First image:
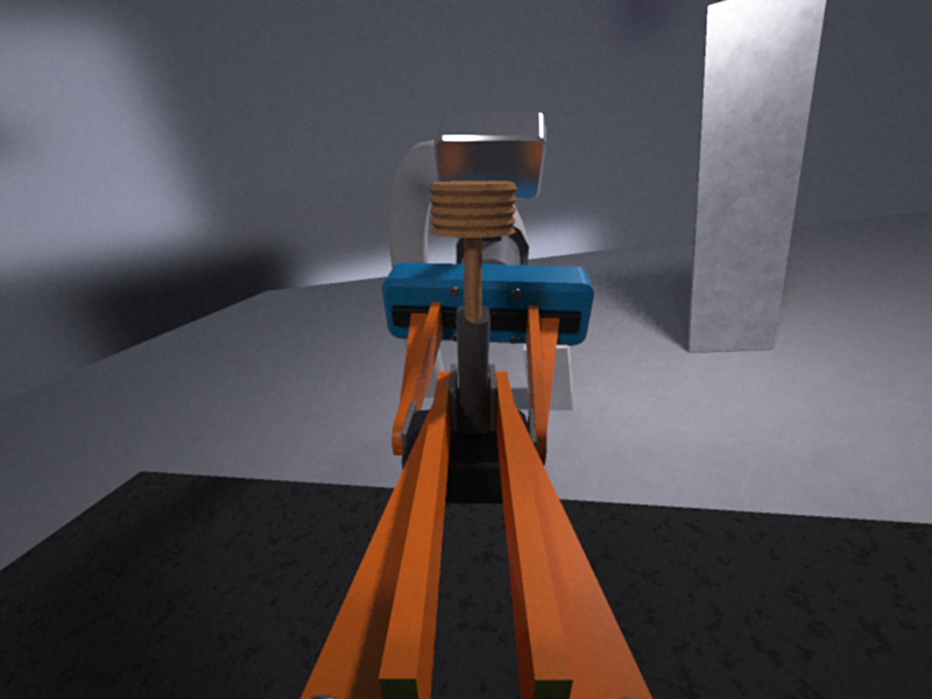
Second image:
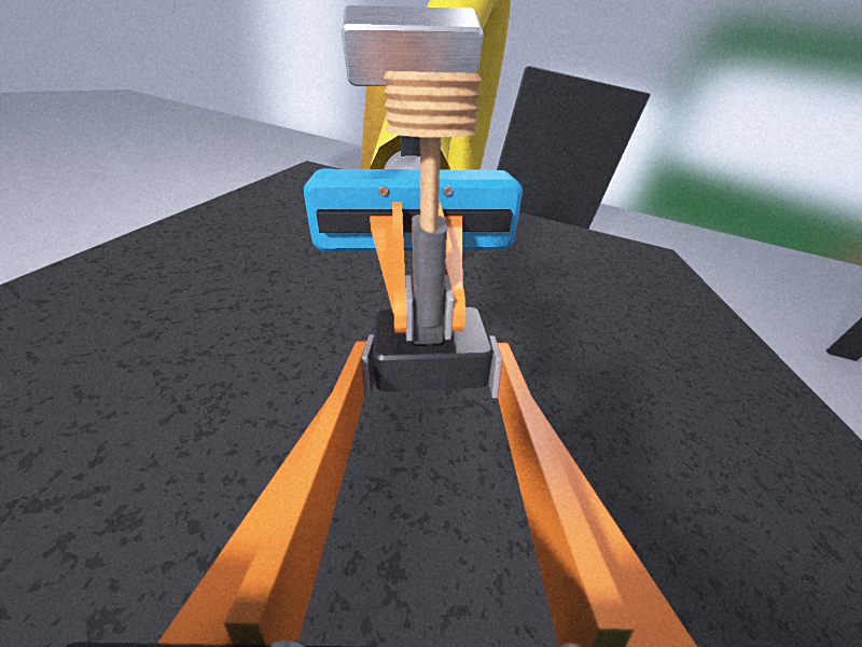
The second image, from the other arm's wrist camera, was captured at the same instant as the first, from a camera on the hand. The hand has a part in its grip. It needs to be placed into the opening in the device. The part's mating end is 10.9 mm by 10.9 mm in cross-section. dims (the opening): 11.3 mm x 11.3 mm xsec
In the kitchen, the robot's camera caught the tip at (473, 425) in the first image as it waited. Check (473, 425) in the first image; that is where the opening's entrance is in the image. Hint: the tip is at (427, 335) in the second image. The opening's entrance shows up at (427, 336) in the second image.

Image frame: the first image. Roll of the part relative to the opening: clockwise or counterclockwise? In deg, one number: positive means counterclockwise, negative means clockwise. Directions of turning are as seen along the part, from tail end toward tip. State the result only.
0
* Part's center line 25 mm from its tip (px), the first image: (473, 361)
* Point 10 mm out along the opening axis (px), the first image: (473, 401)
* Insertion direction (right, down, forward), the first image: [0.01, 0.90, 0.43]
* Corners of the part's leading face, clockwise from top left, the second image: (412, 327), (440, 326), (443, 343), (413, 344)
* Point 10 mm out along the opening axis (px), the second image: (427, 313)
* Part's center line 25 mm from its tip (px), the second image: (428, 273)
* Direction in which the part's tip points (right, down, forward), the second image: [-0.02, 0.82, 0.57]
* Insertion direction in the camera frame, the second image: [-0.02, 0.82, 0.57]
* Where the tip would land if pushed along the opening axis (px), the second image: (427, 336)
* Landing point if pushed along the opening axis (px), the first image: (473, 426)

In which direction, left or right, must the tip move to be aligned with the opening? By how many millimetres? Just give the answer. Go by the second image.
0.0 mm

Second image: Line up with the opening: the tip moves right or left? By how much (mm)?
0.0 mm
